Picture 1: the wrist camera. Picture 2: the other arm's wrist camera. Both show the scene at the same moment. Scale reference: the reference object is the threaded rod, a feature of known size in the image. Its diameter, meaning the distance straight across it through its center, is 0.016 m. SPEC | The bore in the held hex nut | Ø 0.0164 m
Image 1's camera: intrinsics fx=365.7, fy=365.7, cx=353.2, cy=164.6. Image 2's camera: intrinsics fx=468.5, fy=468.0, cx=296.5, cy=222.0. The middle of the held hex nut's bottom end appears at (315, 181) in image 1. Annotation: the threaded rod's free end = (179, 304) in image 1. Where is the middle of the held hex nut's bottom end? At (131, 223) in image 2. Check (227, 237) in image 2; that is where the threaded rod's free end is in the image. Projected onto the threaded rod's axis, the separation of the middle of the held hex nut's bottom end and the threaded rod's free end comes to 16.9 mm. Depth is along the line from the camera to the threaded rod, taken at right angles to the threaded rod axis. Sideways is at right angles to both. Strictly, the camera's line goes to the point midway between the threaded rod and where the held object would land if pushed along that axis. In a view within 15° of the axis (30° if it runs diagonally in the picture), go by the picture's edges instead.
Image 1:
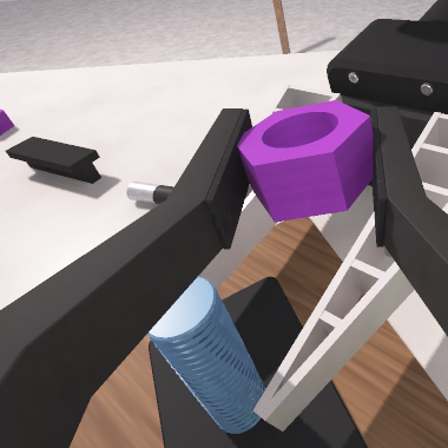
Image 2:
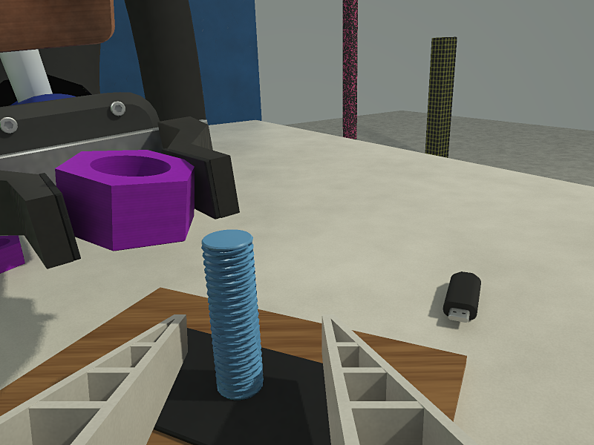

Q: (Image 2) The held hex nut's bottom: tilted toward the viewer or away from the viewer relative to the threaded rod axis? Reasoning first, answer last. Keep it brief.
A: Bottom at (131, 223)
10 mm back along its center line: (131, 181)
If it were straight, that would be at (124, 180)
The difference has a component of 0.7 px toward the viewer
At about 1.14 px/mm, that's 0.7 / 1.14 = 0.6 mm
Its top leans asin(0.6 / 10) = 3° that way, so its bottom points away from the viewer
So: away
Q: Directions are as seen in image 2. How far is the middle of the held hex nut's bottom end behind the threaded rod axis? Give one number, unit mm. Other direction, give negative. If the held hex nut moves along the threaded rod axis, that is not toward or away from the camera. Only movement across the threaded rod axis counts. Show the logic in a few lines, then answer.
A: Image 2: bottom at (131, 223), threaded rod at (227, 237)
Image 1: bottom at (315, 181), threaded rod at (179, 304)
Let g be the gap along the axis, d the offset away from image 2's camera, and s the offset to the right in image 2
s ≈ -23.2 mm
In image 2 it looks 5.2 mm out along the axis: 0.93 g + 0.36 d + 0.03 s = 5.2
In image 1 it looks 35.2 mm across the axis (right is positive): -0.88 d - 0.48 s = 35.2
Solving: g = 16.9 mm, d = -27.3 mm
So: -27.3
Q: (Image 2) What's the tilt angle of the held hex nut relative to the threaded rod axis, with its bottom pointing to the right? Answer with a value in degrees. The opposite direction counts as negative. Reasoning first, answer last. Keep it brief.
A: Bottom at (131, 223)
10 mm back along its center line: (131, 181)
If it were straight, that would be at (124, 180)
The difference has a component of 7.0 px to the right
At about 4.84 px/mm, that's 7.0 / 4.84 = 1.4 mm
Its top leans asin(1.4 / 10) = 8° that way, so its bottom points to the left
So: -8
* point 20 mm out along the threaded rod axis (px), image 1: (140, 243)
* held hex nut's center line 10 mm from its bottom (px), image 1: (304, 143)
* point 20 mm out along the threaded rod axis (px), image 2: (221, 173)
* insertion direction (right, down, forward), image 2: [0.04, 0.94, 0.34]
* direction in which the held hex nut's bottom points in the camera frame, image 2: [-0.12, 0.93, 0.36]
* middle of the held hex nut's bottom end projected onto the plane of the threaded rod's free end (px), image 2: (142, 290)
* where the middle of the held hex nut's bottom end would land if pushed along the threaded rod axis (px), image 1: (324, 232)
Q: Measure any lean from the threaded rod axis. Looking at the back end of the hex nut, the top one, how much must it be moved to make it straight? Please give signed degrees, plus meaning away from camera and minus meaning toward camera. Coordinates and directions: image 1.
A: -8°
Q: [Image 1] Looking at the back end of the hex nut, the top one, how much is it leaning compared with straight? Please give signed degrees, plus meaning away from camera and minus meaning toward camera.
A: +8°
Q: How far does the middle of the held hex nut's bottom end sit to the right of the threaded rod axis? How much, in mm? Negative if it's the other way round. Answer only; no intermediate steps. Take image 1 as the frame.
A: 35.8
